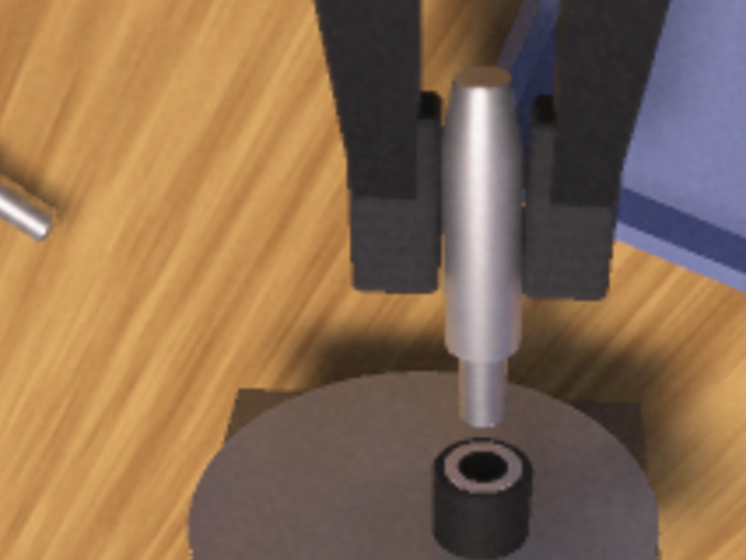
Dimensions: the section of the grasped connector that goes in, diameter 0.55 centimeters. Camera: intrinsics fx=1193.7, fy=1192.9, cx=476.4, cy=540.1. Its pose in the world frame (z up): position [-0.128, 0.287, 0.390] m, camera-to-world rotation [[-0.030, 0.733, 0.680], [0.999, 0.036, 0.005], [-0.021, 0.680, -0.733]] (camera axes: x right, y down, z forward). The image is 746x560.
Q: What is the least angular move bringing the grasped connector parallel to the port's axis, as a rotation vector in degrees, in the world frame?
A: [0, 0, -2]
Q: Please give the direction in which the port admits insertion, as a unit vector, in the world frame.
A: [1.00, 0.00, 0.00]
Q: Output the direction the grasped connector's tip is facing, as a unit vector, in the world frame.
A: [1.00, 0.04, -0.01]
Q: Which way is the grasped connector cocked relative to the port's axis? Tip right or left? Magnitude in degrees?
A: 2° right
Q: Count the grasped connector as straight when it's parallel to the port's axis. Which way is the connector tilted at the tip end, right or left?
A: Right
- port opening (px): x=483, y=466
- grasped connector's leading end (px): x=483, y=418
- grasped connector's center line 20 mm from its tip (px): x=482, y=270
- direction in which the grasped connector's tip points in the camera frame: [0.01, 0.73, 0.68]
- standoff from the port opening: 6.7 mm
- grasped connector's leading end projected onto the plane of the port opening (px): x=481, y=462
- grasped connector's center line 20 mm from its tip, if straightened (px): x=489, y=270
